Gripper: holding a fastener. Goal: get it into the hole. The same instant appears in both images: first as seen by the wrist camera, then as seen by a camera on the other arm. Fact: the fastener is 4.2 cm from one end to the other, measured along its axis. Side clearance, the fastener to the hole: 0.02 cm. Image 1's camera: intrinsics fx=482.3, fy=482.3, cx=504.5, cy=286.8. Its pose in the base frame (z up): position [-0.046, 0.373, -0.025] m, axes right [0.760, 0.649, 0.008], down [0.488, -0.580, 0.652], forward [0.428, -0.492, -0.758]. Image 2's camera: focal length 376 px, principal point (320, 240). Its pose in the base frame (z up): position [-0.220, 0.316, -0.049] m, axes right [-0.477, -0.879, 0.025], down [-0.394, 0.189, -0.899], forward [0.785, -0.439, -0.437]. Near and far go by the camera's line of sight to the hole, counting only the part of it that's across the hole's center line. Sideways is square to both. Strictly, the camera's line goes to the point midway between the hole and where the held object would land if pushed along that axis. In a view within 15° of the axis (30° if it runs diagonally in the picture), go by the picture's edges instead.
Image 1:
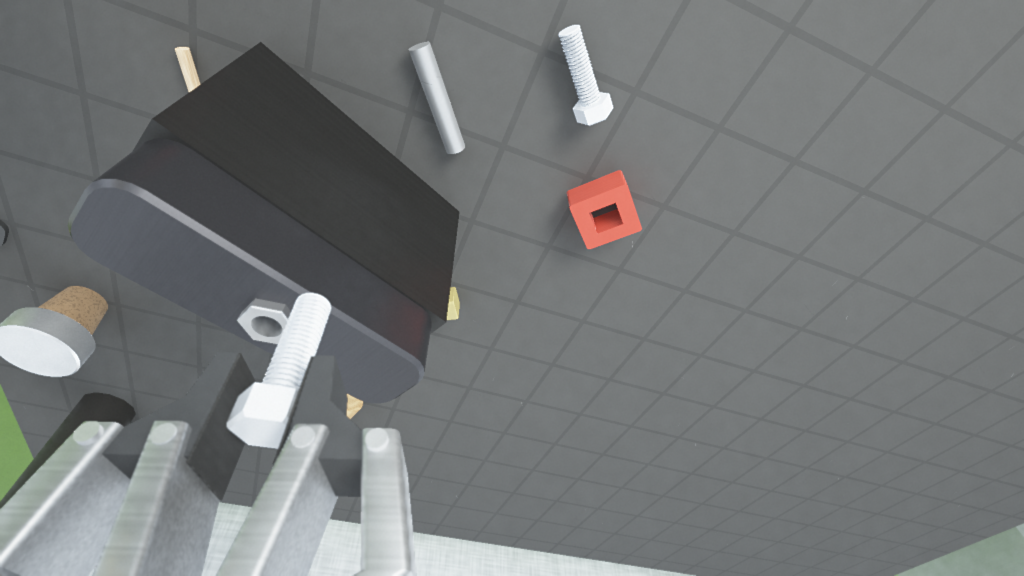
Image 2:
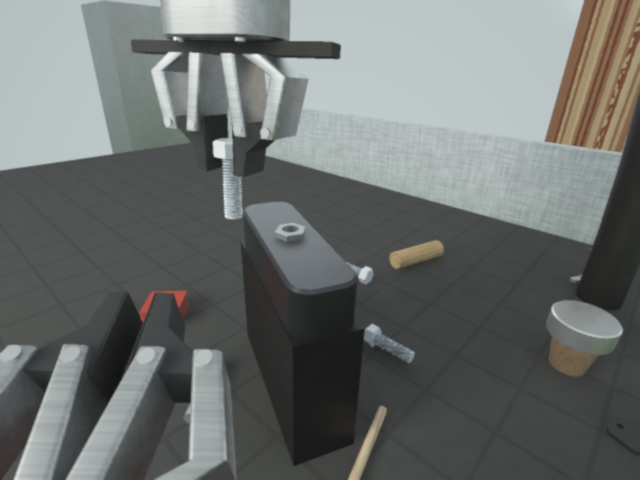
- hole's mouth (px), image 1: (266, 326)
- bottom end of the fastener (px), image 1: (314, 304)
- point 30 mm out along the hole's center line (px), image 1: (229, 399)
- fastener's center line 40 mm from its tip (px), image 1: (267, 426)
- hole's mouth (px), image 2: (290, 228)
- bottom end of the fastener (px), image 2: (233, 216)
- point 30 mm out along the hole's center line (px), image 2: (290, 180)
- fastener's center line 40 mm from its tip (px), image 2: (230, 143)
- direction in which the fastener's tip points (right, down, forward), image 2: [-0.05, 0.92, 0.38]
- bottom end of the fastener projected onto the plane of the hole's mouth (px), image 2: (235, 235)
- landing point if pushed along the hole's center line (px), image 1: (325, 278)
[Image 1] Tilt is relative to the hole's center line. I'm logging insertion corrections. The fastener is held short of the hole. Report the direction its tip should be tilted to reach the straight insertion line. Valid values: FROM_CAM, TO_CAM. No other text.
FROM_CAM
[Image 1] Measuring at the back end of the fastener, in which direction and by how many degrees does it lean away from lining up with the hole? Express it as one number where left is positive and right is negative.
-2°
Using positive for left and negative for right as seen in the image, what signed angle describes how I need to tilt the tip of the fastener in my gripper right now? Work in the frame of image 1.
-2°
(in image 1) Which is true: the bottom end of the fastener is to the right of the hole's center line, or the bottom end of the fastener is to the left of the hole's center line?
right
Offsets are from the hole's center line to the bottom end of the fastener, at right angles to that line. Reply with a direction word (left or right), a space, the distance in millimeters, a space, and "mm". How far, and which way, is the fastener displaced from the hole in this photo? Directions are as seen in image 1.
right 9.8 mm
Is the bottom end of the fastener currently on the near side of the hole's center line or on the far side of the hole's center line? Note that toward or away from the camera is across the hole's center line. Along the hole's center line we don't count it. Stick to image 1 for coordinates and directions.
near side
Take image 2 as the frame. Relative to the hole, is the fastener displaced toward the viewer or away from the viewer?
Toward the viewer
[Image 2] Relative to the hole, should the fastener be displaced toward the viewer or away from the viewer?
Away from the viewer
